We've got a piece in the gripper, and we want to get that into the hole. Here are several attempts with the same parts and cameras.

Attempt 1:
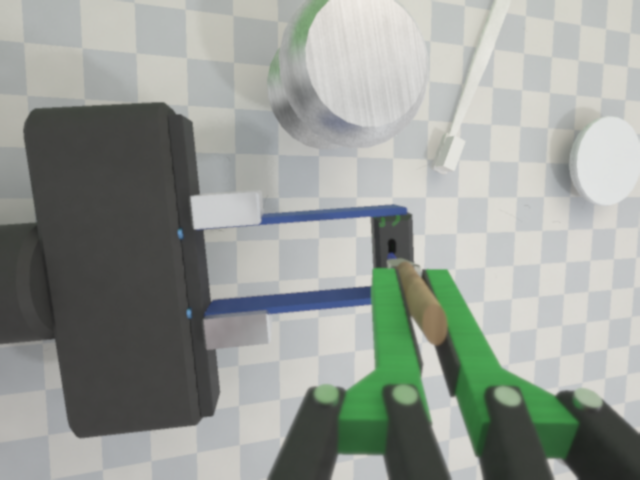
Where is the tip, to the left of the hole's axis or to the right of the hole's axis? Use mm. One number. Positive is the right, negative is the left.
-2

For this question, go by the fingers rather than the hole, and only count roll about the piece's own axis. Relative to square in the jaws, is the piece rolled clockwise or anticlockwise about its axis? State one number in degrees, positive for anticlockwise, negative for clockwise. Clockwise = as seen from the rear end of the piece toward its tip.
5

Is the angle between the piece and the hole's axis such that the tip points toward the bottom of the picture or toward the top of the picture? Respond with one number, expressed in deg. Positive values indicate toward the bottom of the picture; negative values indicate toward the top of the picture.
0

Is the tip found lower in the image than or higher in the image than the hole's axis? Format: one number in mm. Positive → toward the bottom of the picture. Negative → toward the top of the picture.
3

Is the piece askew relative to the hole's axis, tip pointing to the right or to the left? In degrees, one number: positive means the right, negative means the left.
0

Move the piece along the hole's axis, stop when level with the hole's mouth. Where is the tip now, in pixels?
(386, 254)

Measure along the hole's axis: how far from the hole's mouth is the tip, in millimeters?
Hard to tell when looking along the axis: probably 10 to 29 mm. A look from the side would help.

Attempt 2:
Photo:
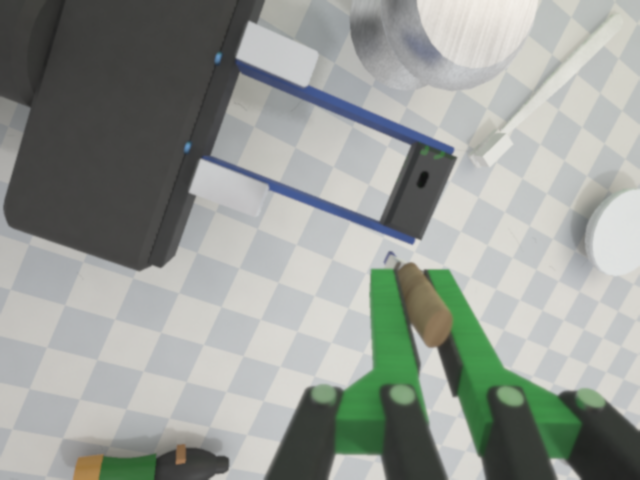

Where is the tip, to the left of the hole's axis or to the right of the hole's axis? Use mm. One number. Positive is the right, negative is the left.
-13

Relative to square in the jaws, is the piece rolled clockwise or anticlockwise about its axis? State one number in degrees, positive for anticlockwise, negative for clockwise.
-23

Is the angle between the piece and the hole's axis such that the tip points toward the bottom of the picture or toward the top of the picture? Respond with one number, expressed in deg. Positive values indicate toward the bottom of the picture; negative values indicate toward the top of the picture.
-2

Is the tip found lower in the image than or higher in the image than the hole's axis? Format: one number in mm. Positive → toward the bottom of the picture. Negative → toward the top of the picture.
31

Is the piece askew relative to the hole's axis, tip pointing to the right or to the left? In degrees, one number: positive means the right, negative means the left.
-1

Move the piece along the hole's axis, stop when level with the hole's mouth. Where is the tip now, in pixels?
(388, 257)

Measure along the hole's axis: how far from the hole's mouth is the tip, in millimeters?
Hard to tell when looking along the axis: probably 0 to 16 mm. A look from the side would help.

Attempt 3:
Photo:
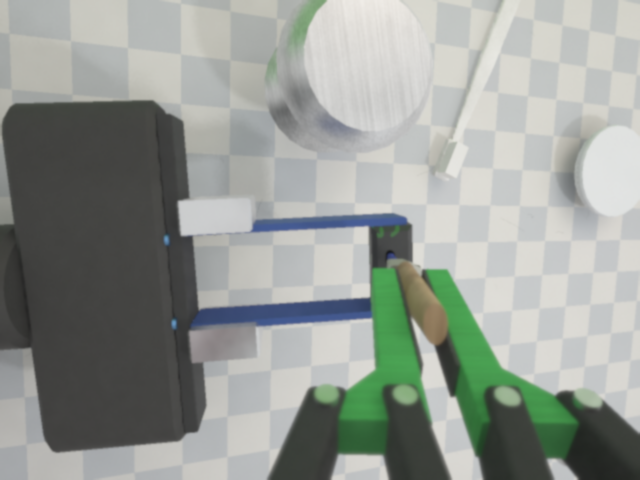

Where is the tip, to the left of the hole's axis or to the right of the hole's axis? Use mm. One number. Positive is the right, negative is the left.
0

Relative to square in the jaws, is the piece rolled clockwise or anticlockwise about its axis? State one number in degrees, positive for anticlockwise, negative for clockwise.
2

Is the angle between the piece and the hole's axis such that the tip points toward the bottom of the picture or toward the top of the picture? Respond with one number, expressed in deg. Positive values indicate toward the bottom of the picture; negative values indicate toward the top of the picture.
0

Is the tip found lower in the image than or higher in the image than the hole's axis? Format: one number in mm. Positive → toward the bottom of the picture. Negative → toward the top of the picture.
0

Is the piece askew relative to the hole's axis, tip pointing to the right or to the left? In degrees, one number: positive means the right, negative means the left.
0

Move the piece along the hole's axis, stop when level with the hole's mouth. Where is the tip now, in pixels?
(389, 259)

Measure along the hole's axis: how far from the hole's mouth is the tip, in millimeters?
Hard to tell when looking along the axis: probably 1 to 19 mm. A look from the side would help.

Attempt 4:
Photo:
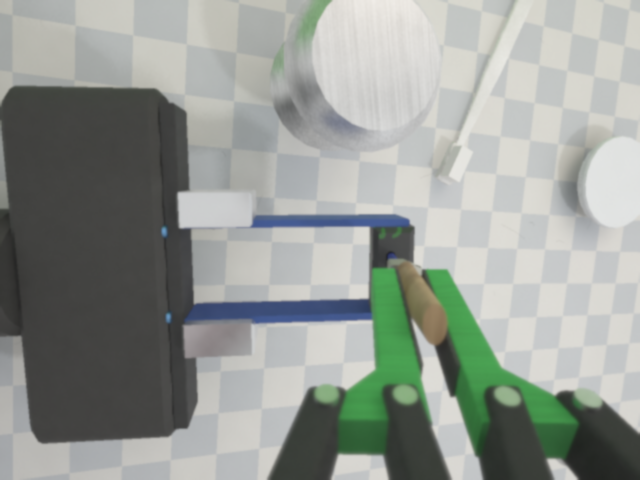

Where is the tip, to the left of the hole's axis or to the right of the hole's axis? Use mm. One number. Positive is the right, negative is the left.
0

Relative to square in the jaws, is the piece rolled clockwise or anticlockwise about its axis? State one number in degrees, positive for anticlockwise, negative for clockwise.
0

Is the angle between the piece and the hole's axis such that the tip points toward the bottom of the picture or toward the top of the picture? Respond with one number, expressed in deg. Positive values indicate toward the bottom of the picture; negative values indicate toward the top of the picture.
0

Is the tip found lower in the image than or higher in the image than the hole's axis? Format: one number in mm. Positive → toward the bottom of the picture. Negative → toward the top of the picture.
0

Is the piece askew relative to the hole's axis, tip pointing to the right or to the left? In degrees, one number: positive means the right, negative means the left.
0

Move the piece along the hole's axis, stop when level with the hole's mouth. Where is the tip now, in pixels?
(390, 260)

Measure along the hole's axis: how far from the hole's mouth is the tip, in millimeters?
Hard to tell when looking along the axis: probably 0 to 16 mm. A look from the side would help.

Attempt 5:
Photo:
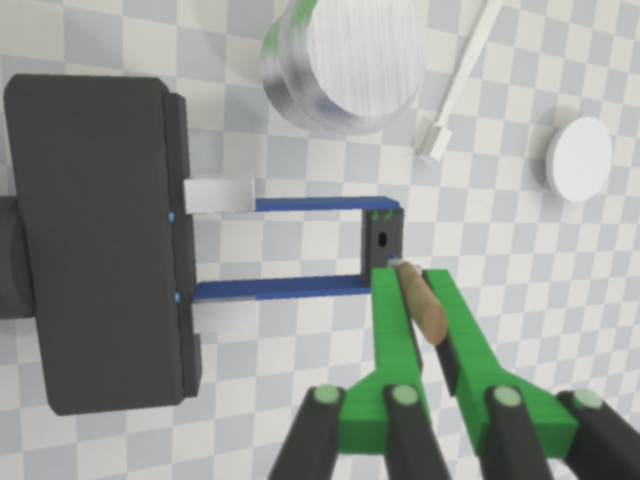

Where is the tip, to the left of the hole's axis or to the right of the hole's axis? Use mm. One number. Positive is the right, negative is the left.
0

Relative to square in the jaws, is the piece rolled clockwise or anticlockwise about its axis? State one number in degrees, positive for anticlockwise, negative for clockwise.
0

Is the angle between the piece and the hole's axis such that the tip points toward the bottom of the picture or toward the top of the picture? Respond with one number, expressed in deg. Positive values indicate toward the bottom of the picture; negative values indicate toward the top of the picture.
4

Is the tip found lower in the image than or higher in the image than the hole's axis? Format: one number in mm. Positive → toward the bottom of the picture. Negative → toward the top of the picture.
4

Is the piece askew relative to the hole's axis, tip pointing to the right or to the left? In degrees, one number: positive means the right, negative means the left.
4

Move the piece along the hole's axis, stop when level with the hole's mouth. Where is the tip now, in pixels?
(382, 249)

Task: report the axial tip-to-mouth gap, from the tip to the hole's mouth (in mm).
18 mm

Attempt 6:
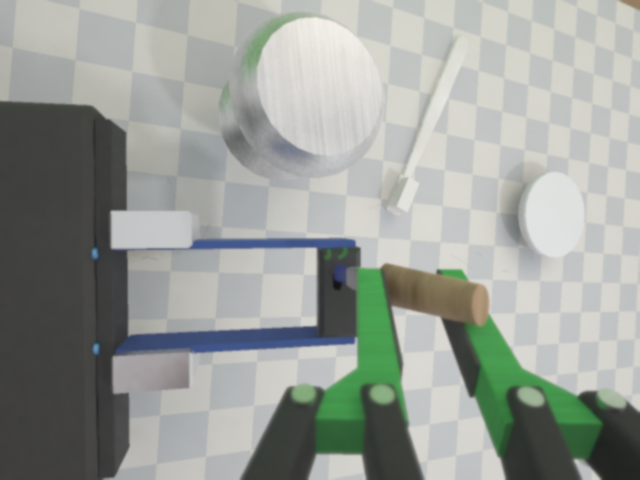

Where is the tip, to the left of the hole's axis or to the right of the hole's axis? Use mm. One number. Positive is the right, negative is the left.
0

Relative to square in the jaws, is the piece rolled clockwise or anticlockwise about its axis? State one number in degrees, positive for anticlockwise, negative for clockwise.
0

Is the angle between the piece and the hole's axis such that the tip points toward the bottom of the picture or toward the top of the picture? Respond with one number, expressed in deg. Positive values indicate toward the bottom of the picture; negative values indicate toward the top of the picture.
0

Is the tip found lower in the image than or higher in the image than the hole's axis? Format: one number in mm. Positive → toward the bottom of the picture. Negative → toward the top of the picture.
-4

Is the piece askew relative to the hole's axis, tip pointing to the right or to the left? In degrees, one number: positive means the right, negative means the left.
-22

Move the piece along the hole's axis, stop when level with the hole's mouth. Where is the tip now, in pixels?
(337, 272)

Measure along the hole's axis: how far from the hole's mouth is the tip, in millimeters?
Hard to tell when looking along the axis: probably 0 to 15 mm. A look from the side would help.

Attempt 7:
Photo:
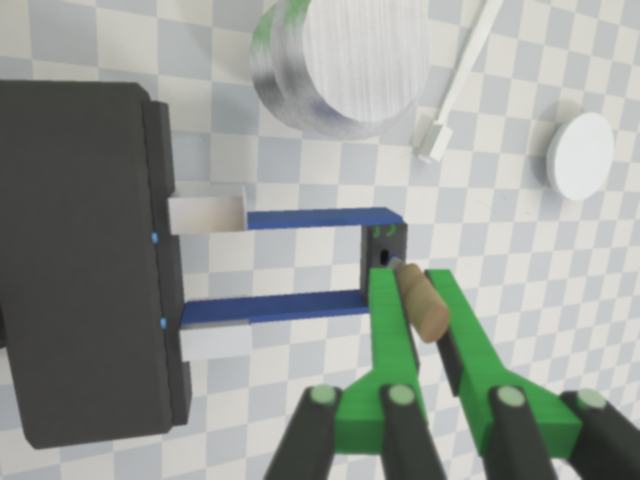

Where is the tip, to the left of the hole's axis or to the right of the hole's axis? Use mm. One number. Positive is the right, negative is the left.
2

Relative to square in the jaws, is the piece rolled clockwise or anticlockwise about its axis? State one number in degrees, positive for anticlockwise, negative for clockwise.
-27

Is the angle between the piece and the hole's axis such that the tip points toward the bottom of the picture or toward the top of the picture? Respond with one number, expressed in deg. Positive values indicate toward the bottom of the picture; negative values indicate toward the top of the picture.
7

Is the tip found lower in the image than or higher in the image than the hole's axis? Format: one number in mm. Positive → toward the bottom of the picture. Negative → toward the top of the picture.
0

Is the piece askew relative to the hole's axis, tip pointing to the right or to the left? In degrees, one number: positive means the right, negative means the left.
6

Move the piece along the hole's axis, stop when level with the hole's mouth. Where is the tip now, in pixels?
(388, 257)

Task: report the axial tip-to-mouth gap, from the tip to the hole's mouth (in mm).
4 mm

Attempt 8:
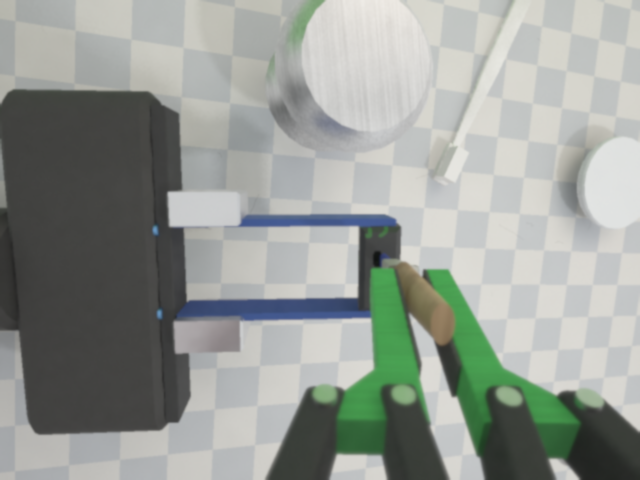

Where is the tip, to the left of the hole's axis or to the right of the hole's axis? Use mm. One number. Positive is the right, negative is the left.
2

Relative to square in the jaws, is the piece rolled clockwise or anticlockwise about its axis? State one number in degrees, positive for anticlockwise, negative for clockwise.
0

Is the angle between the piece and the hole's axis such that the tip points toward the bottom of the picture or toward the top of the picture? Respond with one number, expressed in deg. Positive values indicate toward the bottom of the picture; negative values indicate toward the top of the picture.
0

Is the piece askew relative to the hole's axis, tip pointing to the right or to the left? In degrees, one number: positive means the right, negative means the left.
-5

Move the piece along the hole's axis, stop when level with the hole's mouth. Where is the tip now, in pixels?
(382, 259)

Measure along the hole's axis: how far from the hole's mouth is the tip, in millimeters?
Hard to tell when looking along the axis: probably 0 to 18 mm. A look from the side would help.
